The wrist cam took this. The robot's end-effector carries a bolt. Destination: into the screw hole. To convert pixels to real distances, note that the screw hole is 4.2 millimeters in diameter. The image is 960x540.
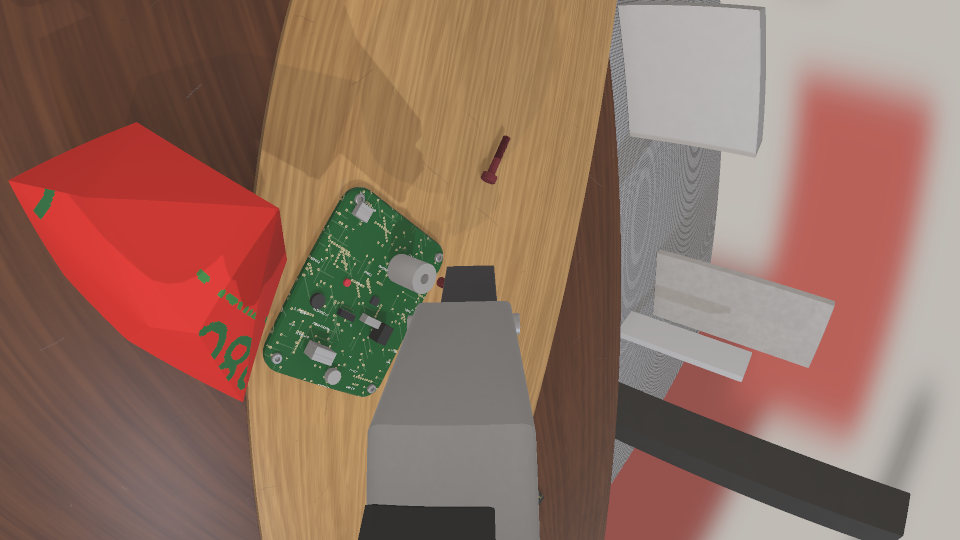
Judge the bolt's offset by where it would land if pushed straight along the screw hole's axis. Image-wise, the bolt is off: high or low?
High

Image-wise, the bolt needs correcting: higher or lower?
Lower
